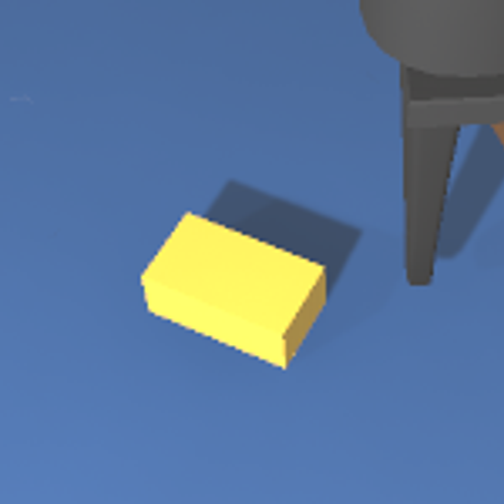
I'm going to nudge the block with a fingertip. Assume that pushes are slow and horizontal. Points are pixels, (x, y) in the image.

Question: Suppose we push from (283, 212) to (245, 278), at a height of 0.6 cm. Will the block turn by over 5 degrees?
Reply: No
